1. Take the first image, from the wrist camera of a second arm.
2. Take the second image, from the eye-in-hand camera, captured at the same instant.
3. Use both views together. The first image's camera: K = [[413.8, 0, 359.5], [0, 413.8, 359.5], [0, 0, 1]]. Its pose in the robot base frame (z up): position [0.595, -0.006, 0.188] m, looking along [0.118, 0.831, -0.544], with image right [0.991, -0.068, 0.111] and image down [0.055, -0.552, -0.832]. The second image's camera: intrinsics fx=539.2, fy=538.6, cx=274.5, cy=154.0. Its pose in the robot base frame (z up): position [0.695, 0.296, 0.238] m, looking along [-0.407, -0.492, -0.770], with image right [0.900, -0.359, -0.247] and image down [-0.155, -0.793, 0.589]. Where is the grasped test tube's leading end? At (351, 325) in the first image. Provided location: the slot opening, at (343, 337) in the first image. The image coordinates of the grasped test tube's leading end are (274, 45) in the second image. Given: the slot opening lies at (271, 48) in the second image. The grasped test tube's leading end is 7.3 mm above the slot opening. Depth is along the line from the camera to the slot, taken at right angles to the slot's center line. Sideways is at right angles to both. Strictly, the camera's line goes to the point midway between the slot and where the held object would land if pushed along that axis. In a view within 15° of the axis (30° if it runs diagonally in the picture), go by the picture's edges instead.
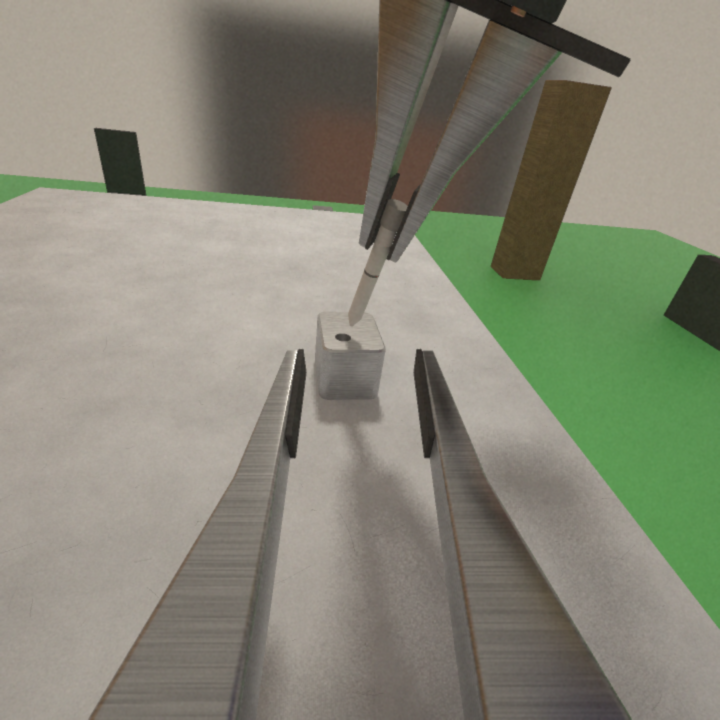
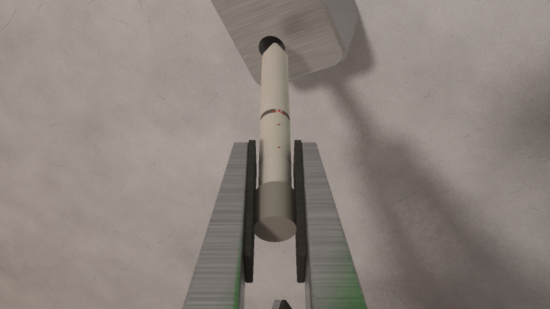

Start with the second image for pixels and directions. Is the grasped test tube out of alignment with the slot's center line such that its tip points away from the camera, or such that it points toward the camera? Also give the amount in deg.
0°
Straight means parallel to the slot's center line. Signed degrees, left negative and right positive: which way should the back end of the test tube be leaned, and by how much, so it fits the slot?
-16°
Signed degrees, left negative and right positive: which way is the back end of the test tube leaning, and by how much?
+16°
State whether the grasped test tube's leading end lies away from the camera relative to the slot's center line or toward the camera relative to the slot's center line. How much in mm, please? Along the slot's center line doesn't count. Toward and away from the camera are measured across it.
toward, 6.0 mm
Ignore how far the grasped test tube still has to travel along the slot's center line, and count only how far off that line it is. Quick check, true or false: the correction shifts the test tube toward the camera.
False
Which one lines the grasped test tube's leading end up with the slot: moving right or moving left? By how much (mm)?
left, 0.4 mm
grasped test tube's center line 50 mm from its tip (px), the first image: (376, 261)
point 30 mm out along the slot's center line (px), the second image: (249, 86)
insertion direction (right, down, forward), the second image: [0.25, -0.59, 0.77]
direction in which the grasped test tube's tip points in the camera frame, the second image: [0.00, -0.71, 0.71]
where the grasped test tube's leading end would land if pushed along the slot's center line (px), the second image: (279, 37)
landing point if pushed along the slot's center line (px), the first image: (350, 335)
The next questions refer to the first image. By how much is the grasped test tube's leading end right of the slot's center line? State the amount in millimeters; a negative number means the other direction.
4.4
